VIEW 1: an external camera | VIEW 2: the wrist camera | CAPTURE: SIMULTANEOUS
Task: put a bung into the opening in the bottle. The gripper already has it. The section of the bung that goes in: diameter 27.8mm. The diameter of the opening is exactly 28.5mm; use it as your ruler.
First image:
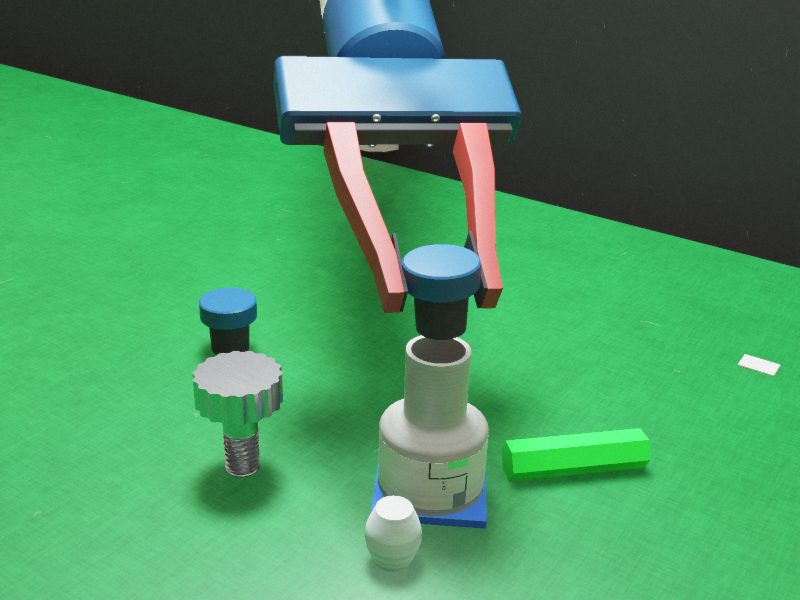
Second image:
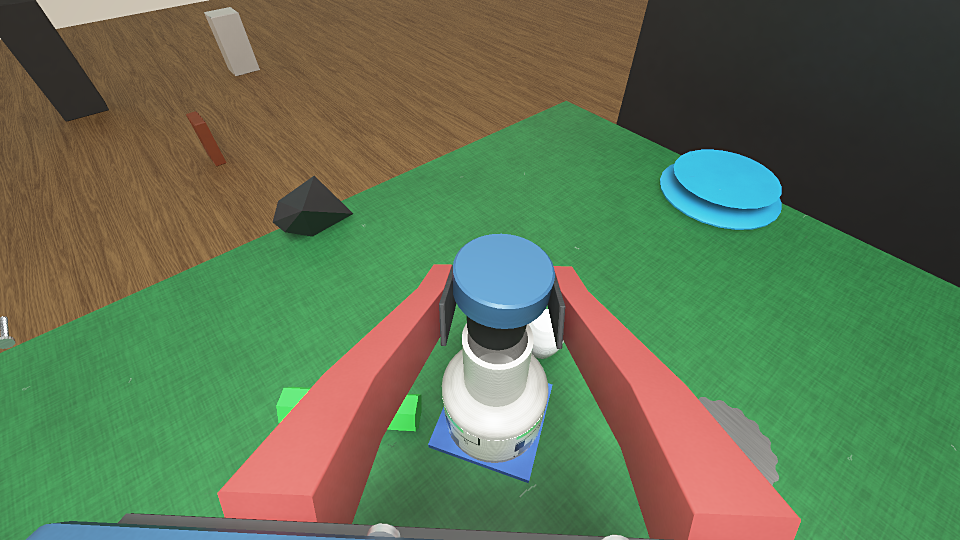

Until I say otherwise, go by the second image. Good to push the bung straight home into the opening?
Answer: Not yet. Tilt the bung's back end 3° left, pivoting on its bottom. Shift the bung 1.1 mm right and 1.6 mm away from the camera. Then slide it straight in.
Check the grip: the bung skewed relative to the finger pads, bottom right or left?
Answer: left
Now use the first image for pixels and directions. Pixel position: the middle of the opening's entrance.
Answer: (438, 349)
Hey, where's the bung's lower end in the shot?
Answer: (441, 327)
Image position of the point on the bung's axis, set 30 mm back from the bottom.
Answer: (441, 274)
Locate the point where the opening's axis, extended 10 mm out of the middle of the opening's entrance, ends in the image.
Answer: (439, 332)
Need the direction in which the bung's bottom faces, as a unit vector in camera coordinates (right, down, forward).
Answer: [0.02, 0.88, 0.47]
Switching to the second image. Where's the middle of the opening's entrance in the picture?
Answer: (497, 337)
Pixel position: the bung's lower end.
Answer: (496, 325)
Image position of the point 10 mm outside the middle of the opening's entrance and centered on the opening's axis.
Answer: (498, 325)
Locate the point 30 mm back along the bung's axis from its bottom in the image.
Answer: (502, 280)
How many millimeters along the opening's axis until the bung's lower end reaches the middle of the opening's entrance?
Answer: 12.1 mm
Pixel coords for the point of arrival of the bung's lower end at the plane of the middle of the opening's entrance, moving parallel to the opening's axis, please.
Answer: (495, 340)
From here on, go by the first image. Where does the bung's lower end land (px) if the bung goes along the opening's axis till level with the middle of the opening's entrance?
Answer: (439, 347)
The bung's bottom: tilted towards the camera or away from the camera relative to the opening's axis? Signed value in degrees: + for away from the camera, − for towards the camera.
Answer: +1
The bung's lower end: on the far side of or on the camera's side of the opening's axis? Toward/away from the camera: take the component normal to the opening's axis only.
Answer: far side
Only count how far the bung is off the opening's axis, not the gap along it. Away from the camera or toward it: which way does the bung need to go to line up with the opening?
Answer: toward
